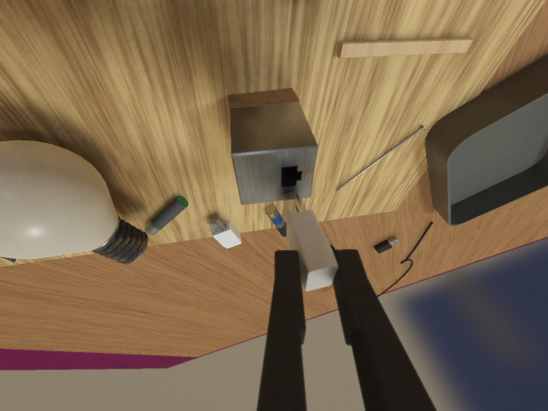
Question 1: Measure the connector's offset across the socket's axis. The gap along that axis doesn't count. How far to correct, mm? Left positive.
-2.6 mm

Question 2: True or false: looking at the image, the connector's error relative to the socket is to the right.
False

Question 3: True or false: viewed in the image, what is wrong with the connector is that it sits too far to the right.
False

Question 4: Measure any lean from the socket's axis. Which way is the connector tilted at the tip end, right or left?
Left

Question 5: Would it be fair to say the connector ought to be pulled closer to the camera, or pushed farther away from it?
pulled
